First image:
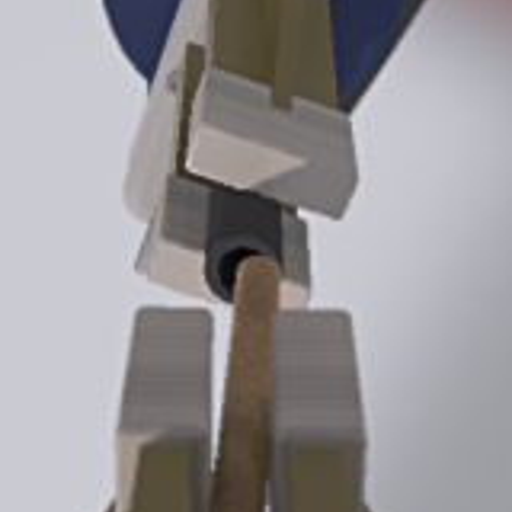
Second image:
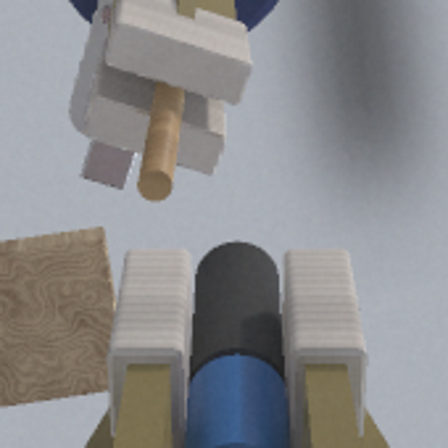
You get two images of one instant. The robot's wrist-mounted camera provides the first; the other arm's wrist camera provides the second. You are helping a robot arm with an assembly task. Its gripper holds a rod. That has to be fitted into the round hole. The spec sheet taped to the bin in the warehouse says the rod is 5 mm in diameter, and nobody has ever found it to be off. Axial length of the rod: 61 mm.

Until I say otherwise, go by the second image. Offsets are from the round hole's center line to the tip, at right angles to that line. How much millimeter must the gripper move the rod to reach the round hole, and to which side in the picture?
11.8 mm to the right
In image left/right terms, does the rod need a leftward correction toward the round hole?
No
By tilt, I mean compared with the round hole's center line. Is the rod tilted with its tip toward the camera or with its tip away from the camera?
It's tilted 2° with its tip away from the camera.
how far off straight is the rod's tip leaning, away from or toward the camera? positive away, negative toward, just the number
+2°
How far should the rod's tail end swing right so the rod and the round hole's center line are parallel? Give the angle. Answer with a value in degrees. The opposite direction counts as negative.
-1
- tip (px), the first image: (259, 275)
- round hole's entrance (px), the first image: (243, 271)
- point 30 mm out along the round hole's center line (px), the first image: (241, 381)
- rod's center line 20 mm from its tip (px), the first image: (251, 357)
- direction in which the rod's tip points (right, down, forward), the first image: [0.06, -0.50, 0.87]
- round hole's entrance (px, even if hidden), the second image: (237, 278)
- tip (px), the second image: (154, 185)
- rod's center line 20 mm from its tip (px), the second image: (163, 133)
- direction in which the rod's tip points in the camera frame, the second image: [-0.01, 0.50, -0.86]
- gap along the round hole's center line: 26.5 mm
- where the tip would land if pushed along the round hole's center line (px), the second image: (143, 263)
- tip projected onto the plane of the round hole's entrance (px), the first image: (259, 187)
